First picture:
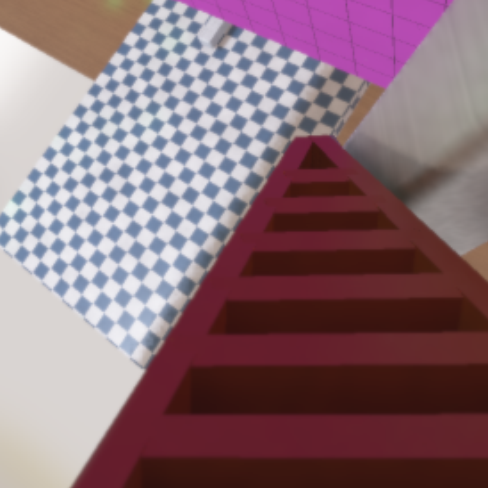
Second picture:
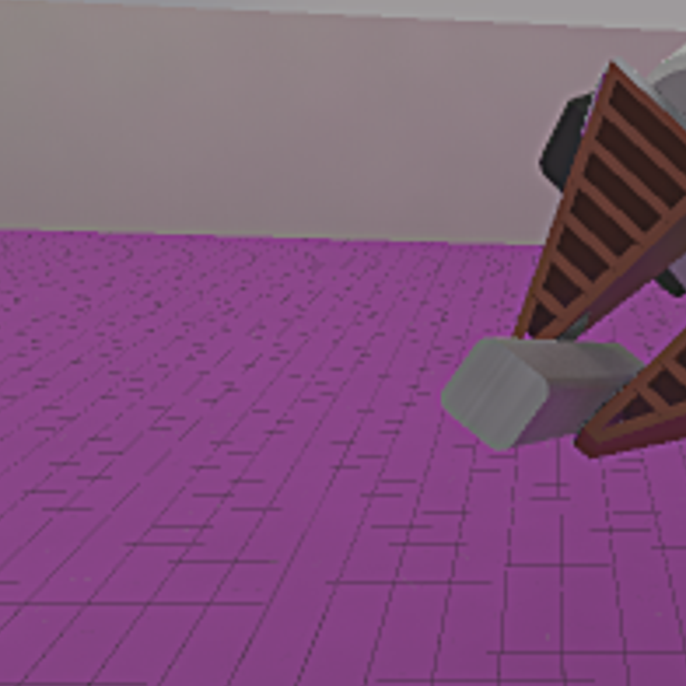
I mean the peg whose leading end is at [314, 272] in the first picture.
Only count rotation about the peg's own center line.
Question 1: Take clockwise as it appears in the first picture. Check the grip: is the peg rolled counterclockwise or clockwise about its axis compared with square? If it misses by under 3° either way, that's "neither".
clockwise
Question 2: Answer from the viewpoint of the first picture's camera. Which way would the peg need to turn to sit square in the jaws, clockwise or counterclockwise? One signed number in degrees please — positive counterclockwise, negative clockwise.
+4
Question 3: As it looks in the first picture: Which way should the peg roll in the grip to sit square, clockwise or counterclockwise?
counterclockwise
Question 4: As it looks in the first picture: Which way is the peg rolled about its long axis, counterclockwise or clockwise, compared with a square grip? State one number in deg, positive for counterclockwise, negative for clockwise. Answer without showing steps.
-4
